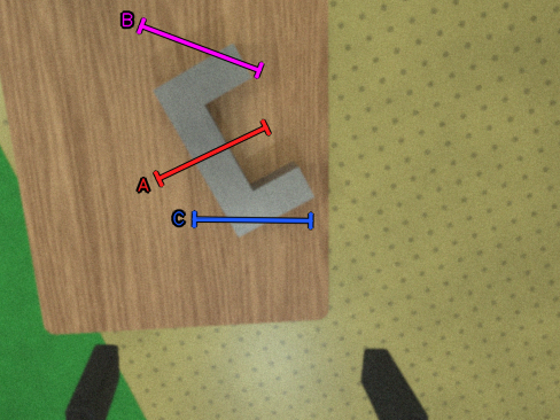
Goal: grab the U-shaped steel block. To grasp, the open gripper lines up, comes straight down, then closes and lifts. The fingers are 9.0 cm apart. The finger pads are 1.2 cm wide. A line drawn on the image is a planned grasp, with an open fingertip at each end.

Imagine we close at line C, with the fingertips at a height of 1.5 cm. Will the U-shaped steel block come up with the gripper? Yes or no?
No
